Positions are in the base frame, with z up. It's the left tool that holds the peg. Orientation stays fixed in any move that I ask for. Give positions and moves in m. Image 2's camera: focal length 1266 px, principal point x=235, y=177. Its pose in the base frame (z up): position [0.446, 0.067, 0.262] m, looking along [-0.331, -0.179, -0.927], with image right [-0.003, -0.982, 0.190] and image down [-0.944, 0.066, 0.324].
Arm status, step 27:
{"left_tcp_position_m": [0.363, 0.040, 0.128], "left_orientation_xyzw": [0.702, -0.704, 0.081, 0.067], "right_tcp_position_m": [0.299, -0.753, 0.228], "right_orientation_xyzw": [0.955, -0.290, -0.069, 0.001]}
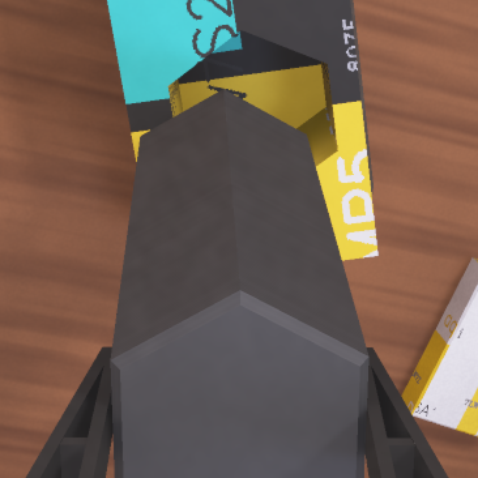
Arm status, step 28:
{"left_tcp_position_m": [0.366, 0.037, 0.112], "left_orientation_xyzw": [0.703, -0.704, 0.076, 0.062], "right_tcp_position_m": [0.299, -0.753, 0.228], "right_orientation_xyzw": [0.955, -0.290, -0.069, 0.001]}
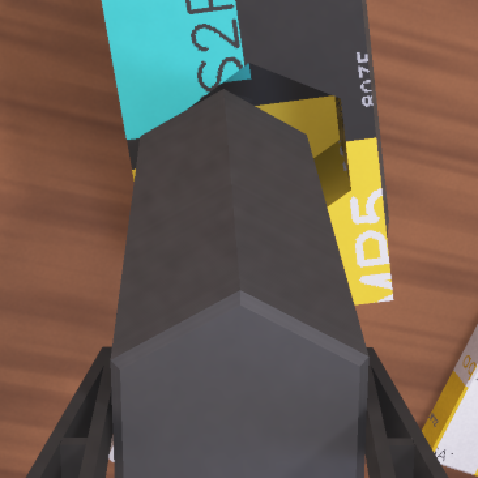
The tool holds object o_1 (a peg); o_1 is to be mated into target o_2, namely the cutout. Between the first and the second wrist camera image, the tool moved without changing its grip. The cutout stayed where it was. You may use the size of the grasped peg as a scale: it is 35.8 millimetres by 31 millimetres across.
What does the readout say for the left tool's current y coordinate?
0.037 m

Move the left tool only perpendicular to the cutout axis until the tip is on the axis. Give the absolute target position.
[0.370, 0.030, 0.114]

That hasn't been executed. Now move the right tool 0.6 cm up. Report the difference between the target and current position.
[0.000, 0.000, 0.006]
